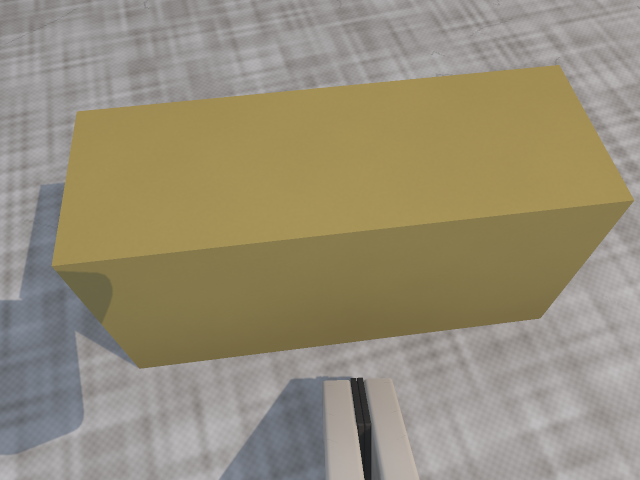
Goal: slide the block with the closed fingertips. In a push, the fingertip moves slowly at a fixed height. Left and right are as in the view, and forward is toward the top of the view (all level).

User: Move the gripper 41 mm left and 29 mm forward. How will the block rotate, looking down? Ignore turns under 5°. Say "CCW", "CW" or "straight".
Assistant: CW
